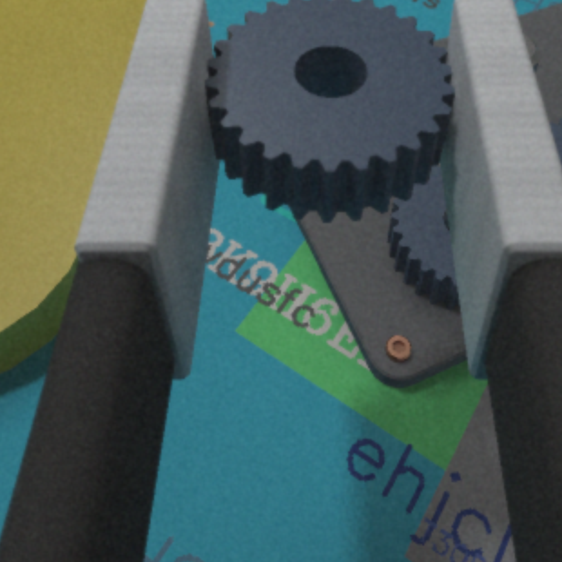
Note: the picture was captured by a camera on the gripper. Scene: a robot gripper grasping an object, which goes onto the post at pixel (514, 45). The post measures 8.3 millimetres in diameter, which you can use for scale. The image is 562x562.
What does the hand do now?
Shift the object 23.4 mm right and 28.5 mm away from the camera. Then push it straight on.
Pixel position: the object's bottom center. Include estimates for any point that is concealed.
(328, 123)
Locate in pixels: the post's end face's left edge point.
(494, 42)
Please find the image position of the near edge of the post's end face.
(513, 59)
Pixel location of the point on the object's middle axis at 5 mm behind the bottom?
(329, 96)
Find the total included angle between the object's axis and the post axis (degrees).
0.0 deg
